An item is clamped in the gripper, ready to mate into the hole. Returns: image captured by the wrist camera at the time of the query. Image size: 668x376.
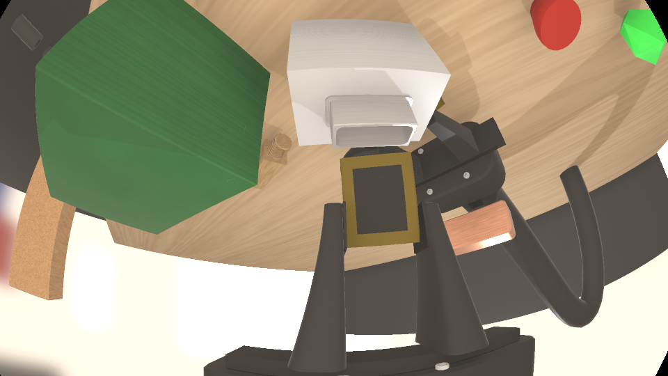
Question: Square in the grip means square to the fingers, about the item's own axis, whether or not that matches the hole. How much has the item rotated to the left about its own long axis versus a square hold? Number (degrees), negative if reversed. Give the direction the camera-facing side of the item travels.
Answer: +11
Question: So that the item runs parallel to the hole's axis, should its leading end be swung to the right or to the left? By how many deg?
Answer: 6° left
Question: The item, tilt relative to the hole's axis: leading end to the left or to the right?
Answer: right
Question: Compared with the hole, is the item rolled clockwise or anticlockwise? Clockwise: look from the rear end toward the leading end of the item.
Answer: anticlockwise
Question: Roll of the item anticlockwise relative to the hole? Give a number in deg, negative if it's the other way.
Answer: +12
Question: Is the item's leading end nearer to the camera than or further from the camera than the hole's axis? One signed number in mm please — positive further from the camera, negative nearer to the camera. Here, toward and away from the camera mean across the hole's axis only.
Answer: +6
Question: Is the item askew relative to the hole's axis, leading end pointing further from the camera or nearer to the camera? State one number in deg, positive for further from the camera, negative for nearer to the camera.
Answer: -17
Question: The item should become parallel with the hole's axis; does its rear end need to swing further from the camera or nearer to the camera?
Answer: nearer
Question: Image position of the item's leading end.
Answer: [375, 157]
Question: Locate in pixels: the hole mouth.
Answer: [374, 136]
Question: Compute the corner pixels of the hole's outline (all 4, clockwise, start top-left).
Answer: [336, 127], [414, 126], [406, 144], [335, 147]
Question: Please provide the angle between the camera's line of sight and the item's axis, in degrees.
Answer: 74
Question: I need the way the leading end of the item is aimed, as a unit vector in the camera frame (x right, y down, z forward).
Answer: [-0.06, -0.99, 0.13]
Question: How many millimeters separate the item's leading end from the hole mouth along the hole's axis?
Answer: 7 mm
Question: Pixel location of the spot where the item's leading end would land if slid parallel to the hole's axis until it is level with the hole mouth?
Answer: [372, 144]
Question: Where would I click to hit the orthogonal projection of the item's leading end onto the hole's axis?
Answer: [377, 149]
